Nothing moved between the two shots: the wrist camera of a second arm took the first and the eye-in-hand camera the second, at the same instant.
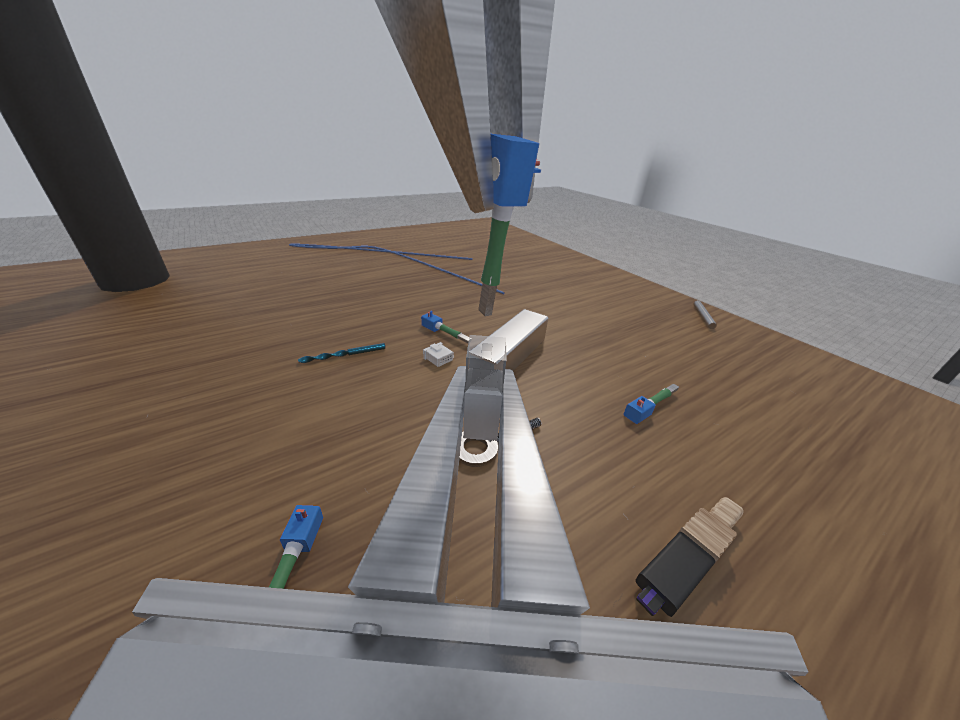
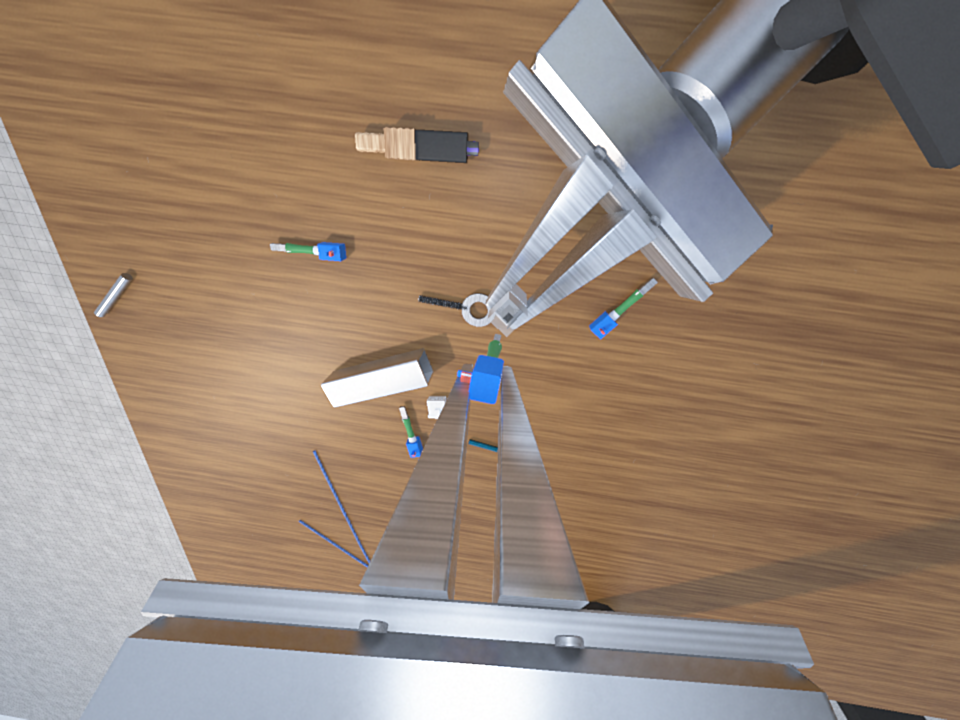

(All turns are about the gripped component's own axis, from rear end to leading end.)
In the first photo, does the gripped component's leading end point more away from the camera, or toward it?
Away
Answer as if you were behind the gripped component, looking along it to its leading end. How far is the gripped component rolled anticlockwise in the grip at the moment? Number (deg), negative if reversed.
-7
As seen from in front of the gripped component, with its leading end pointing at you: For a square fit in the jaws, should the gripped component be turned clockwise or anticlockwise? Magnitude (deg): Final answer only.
Clockwise, 7°
